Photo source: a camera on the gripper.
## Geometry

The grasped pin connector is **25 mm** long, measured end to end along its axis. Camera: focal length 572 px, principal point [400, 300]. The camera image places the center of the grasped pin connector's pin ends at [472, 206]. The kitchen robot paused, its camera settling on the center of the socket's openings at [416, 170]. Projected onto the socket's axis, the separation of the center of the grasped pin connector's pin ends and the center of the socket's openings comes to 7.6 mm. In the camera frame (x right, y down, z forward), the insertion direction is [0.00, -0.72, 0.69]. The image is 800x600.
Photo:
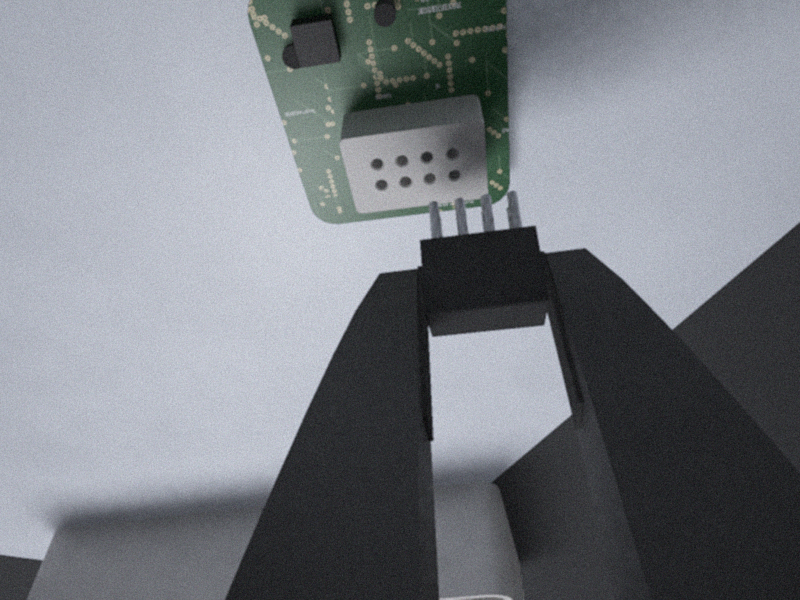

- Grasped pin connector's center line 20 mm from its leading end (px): [484, 296]
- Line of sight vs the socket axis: 34°
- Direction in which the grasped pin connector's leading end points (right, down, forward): [-0.05, -0.90, 0.43]
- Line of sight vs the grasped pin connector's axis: 56°
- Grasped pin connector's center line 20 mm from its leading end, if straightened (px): [483, 275]
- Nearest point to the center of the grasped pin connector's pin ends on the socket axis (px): [417, 192]
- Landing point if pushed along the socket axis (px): [469, 184]
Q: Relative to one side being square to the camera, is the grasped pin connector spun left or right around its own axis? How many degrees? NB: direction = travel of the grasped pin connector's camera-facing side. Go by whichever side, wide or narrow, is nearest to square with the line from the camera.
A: Right, 2°
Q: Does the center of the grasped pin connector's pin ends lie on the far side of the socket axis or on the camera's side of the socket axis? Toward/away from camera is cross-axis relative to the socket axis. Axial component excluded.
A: Far side
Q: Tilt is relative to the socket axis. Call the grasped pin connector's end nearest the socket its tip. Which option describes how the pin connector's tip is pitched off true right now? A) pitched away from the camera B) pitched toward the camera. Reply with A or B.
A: B
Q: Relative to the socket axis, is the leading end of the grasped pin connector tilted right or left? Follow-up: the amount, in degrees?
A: 0°
